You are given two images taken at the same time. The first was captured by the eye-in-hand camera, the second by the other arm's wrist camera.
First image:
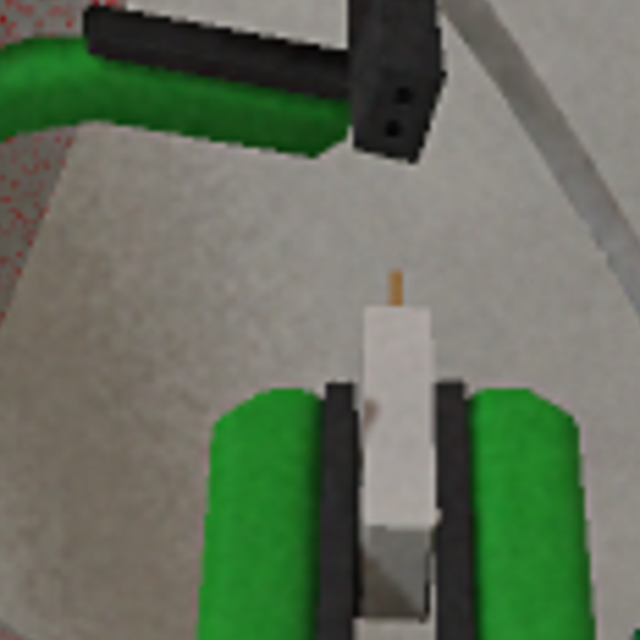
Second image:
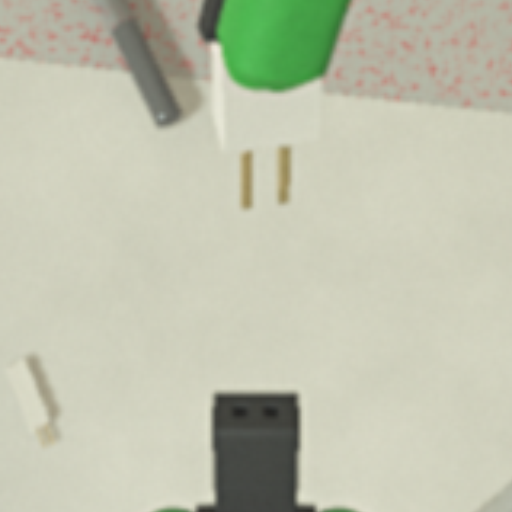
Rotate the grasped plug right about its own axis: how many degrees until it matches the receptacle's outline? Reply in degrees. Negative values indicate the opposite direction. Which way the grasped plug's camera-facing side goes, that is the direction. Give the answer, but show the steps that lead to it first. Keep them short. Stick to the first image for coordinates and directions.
Across its tip, its midline runs from (387, 295) to (400, 295)
Matched to the receptacle, that would run from (388, 294) to (400, 297)
So it's rolled about 12° left
Answer: 12
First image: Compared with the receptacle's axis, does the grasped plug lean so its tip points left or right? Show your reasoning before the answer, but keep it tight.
Tip at (394, 295)
20 mm back along its center line: (395, 498)
If it were straight, that would be at (407, 499)
The difference has a component of 12.4 px left
At about 20.11 px/mm, that's 12.4 / 20.11 = 0.6 mm
Its rear end leans asin(0.6 / 20) = 2° that way, so its tip points right
Answer: right
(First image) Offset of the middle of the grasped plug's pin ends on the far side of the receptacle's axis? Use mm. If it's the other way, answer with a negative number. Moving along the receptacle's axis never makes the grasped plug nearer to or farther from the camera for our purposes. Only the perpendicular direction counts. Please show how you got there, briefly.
The first image: tip at (394, 295), receptacle at (399, 114)
The second image: tip at (264, 202), receptacle at (256, 410)
Let g be the gap along the axis, d the offset away from the first image's camera, and s the offset to the right in the first image
s ≈ -1.1 mm
In the first image it looks 10.5 mm out along the axis: 0.44 g + 0.9 d + 0.01 s = 10.5
In the second image it looks 14.0 mm out along the axis: 0.64 g + 0.26 d + 0.73 s = 14.0
Solving: g = 22.9 mm, d = 0.5 mm
Answer: 0.5
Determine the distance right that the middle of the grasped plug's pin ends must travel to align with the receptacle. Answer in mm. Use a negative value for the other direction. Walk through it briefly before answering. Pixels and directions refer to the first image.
Tip at (394, 295), receptacle at (399, 114)
Gap along the axis ≈ 23.2 mm
Pushed straight in, it lands at (382, 118)
Its miss has a component of 16.9 px left
Scale that way ≈ 15.02 px/mm
Offset = 16.9 / 15.02 = 1.1 mm
Answer: 1.1
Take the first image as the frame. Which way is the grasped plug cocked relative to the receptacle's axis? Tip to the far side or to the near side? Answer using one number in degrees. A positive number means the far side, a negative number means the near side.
0
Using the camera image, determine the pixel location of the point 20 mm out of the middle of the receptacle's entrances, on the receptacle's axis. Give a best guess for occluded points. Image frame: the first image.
(411, 262)
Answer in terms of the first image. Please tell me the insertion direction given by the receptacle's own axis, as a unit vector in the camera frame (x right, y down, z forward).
[-0.05, -0.45, 0.89]
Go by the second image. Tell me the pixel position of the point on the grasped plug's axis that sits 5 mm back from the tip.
(265, 145)
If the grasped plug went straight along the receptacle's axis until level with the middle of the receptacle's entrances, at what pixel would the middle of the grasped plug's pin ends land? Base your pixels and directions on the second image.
(263, 420)
